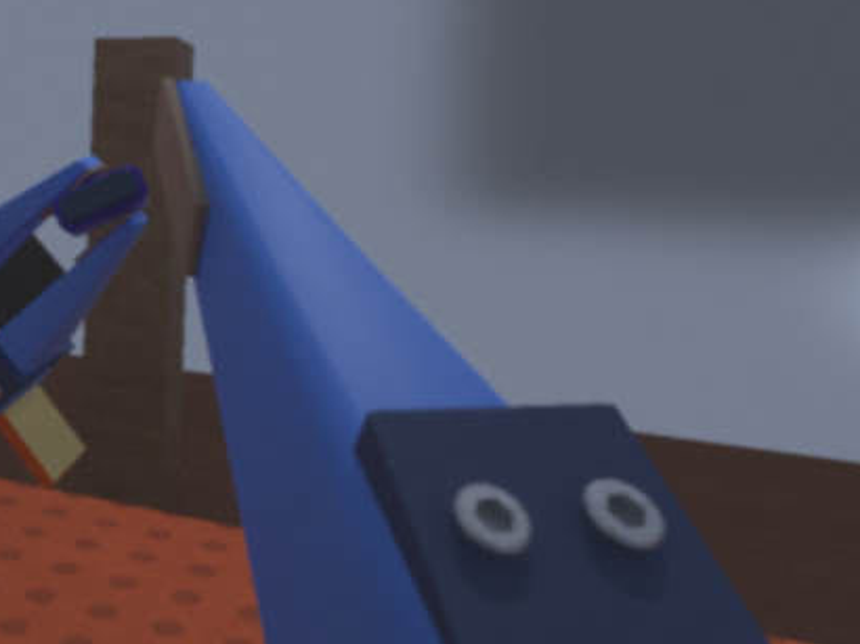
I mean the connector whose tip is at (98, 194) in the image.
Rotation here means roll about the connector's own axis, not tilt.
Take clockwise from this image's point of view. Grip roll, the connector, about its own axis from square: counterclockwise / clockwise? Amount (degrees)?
clockwise, 15°

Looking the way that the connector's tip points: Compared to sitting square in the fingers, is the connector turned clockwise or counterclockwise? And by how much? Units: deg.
counterclockwise, 15°

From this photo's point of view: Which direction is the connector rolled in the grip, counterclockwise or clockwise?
clockwise

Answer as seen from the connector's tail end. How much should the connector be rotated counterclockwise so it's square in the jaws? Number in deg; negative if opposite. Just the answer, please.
-15
